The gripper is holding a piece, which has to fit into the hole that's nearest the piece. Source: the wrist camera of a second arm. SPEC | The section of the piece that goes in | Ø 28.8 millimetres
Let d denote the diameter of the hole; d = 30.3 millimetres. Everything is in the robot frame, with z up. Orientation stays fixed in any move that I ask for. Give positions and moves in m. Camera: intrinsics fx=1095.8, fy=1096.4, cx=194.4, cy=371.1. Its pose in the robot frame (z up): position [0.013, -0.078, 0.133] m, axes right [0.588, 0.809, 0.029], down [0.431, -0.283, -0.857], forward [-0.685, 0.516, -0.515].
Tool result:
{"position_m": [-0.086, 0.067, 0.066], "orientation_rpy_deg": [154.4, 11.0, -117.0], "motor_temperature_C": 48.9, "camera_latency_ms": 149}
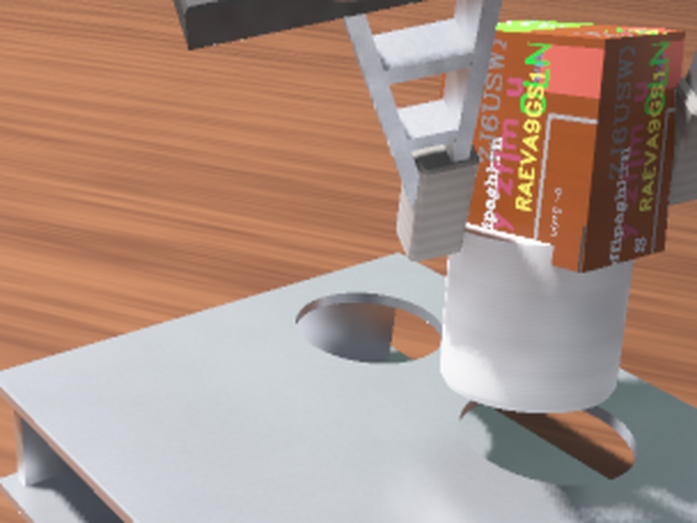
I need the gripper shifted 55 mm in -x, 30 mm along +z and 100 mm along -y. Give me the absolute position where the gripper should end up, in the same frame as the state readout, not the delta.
[-0.141, -0.033, 0.096]

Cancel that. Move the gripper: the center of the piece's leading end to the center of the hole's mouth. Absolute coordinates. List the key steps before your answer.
Now at [-0.086, 0.067, 0.066]
Move by [0.003, 0.005, -0.011]
x: -0.086 + 0.003 = -0.083
y: 0.067 + 0.005 = 0.072
z: 0.066 - 0.011 = 0.055
Final answer: [-0.083, 0.072, 0.055]
